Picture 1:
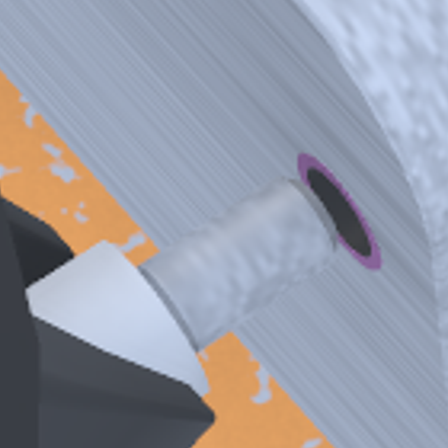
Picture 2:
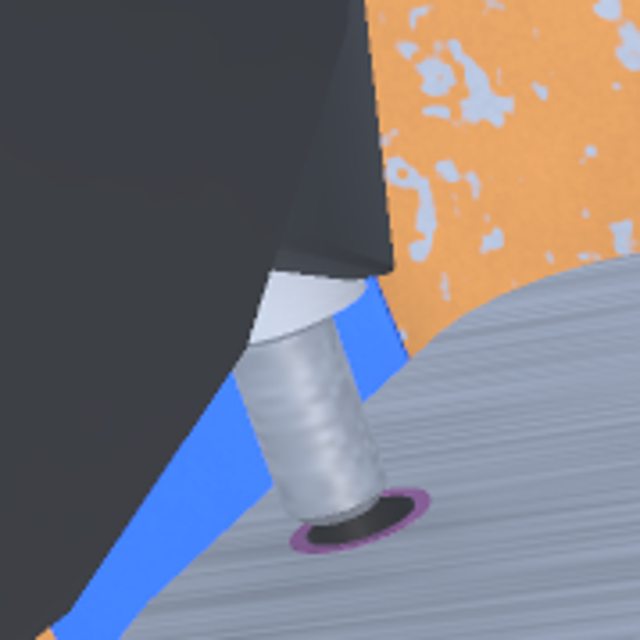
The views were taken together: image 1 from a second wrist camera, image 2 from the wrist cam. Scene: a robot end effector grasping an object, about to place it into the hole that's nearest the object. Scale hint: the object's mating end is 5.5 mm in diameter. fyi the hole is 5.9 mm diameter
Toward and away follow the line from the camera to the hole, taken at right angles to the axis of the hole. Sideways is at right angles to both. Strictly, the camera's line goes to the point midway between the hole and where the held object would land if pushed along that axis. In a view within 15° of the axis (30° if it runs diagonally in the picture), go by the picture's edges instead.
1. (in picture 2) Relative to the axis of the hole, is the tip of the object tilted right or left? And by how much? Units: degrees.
left, 0.9 degrees
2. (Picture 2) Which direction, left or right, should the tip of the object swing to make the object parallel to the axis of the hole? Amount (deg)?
right, 0.9 degrees
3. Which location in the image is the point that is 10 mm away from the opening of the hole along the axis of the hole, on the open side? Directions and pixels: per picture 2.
(295, 345)
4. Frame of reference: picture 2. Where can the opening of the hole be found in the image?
(361, 520)
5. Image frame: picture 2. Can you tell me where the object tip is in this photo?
(341, 508)
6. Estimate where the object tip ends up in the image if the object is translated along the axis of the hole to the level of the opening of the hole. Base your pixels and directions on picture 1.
(336, 198)
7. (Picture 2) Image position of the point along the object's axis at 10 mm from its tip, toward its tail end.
(277, 330)
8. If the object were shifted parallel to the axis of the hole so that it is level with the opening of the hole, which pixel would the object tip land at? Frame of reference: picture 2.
(350, 532)
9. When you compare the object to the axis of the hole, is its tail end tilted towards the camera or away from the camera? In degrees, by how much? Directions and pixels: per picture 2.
towards, 0.7 degrees
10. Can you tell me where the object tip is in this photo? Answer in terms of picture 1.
(317, 211)
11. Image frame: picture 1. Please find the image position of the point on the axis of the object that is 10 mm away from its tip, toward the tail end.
(170, 308)
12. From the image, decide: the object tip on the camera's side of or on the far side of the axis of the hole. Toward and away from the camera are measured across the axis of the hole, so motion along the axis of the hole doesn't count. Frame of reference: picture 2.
camera's side
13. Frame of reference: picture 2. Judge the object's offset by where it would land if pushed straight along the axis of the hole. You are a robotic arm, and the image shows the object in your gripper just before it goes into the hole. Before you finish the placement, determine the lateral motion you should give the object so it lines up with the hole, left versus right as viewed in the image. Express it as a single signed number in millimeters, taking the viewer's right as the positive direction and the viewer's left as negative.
+0.7 mm
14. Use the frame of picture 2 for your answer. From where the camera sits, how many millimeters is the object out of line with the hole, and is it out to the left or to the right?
0.7 mm, to the left
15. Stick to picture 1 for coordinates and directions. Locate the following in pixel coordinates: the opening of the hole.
(339, 212)
